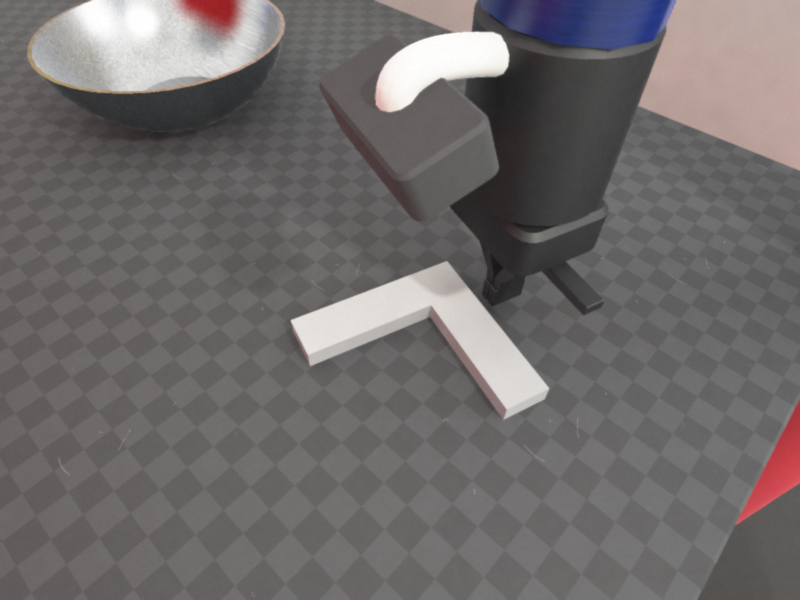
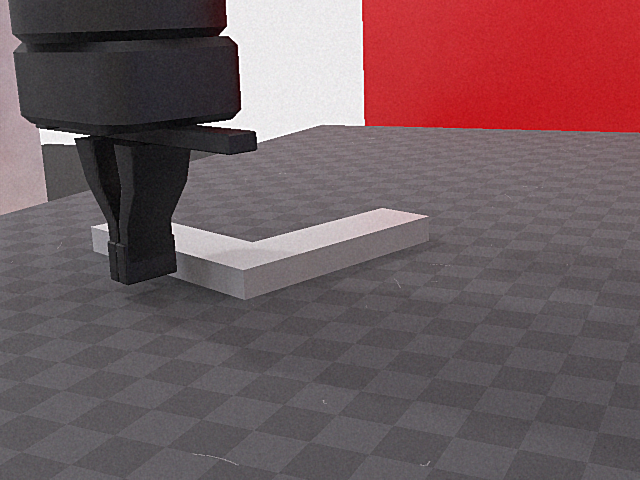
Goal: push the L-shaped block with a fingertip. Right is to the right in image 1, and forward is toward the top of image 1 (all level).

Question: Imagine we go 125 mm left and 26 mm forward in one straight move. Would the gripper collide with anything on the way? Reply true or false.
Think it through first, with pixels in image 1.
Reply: Path of the gripper's tip: (501, 294) to (293, 260)
Height above the table: 6 mm to 6 mm
After 9 mm, a finger hits the L-shaped block at (467, 292).
Answer: true
